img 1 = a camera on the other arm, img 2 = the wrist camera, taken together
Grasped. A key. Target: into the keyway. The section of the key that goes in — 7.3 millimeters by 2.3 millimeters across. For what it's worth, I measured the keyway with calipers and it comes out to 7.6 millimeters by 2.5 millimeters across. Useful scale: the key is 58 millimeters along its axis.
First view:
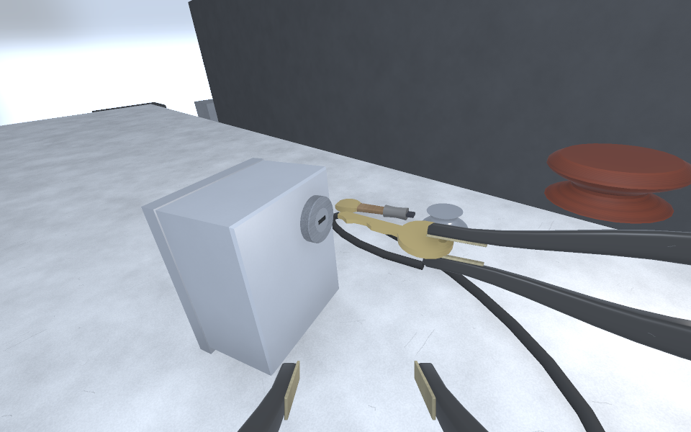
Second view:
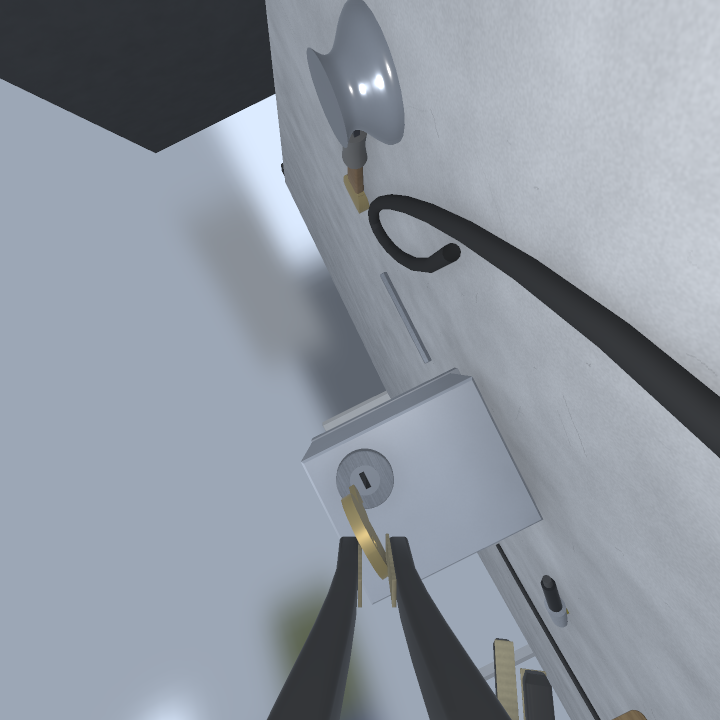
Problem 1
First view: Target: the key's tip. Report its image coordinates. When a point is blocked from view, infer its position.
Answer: (338, 215)

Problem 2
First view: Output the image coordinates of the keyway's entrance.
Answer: (322, 220)

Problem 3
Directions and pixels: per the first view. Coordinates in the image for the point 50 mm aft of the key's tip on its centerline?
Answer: (434, 241)

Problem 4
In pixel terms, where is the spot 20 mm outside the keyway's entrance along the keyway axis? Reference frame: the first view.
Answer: (355, 226)

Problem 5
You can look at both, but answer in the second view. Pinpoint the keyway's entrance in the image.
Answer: (365, 480)

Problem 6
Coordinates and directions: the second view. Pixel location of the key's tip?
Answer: (355, 491)

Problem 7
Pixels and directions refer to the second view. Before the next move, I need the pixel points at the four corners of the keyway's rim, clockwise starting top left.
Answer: (358, 473), (363, 471), (371, 486), (366, 489)

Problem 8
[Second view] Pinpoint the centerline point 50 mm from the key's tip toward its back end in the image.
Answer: (368, 540)

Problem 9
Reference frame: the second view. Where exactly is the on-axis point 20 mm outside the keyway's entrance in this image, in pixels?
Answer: (365, 495)

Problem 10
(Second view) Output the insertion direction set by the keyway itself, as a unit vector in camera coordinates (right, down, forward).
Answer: [0.00, 0.00, 1.00]

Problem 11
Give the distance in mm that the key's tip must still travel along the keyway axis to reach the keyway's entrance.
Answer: 10.3 mm

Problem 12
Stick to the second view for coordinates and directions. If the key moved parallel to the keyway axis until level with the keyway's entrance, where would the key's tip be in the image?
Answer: (355, 483)

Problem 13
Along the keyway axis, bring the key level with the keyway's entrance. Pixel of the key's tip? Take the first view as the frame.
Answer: (321, 212)

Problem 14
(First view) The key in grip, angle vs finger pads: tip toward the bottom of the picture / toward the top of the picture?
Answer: Up

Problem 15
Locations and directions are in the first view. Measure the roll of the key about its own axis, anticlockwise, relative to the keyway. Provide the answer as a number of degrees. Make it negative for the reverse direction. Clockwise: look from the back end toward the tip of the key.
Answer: 3

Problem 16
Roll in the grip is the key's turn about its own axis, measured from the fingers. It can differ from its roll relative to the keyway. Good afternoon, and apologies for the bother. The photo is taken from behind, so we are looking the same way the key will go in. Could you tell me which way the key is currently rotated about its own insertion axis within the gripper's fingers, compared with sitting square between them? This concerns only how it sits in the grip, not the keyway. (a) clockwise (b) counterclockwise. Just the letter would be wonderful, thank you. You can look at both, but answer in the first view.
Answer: b

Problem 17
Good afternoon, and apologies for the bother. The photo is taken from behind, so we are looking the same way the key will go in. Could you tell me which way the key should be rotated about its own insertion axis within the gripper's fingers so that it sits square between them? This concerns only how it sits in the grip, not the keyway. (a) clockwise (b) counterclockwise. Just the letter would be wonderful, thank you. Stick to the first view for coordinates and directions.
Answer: a

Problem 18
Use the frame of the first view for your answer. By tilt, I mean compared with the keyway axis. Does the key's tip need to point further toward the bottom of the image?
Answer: Yes

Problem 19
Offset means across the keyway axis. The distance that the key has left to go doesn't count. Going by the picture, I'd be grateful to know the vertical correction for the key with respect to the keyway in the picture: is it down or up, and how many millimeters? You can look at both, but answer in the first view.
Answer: Down, 4.0 mm

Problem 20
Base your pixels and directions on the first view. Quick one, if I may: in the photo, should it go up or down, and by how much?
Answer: Down, 4.0 mm

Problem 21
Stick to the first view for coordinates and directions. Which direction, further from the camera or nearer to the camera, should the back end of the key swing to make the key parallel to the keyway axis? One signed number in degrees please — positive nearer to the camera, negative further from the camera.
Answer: 3

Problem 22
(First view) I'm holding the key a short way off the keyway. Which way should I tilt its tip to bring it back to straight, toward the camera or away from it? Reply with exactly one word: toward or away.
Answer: away
